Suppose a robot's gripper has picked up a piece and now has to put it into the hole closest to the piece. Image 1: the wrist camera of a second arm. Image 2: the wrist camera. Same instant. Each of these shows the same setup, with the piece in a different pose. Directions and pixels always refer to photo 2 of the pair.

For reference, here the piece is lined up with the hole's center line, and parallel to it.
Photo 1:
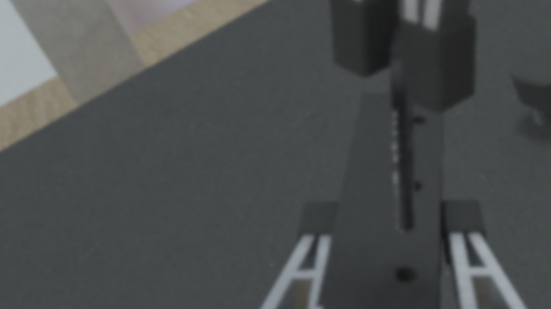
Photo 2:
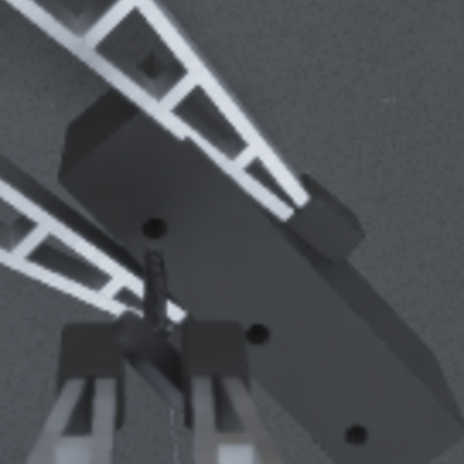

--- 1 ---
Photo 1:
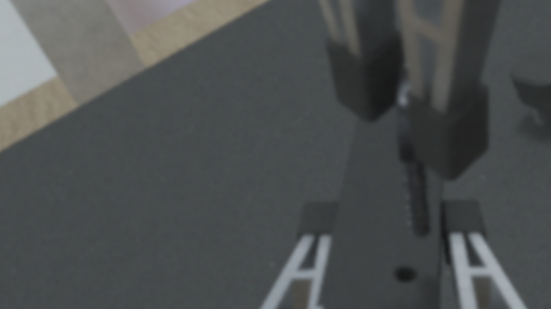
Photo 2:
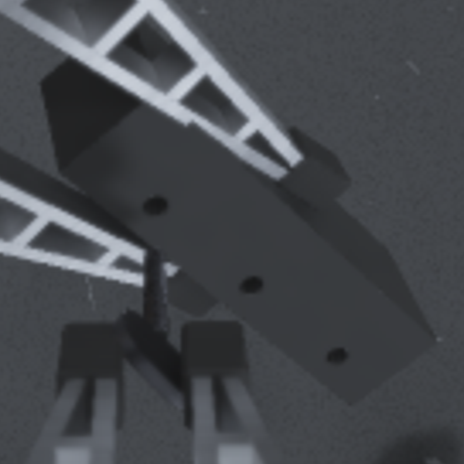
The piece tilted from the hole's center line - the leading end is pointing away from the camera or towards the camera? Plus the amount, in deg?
away, 17.3°

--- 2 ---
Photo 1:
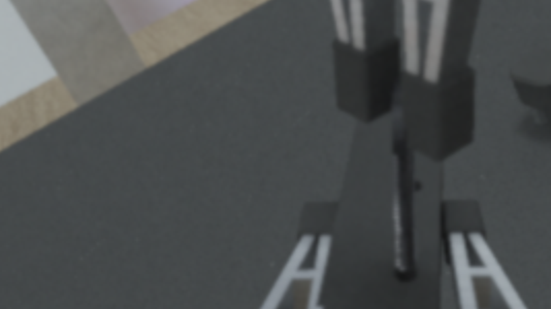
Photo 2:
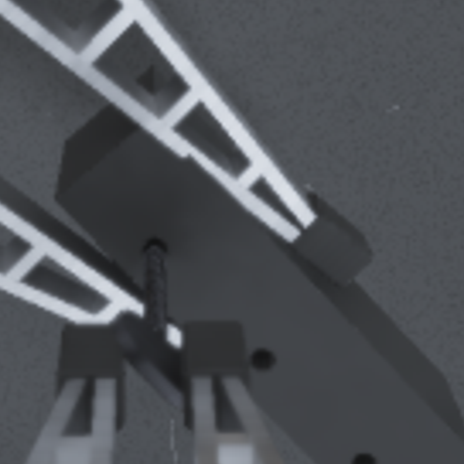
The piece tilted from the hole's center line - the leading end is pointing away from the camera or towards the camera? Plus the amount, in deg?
0.0°
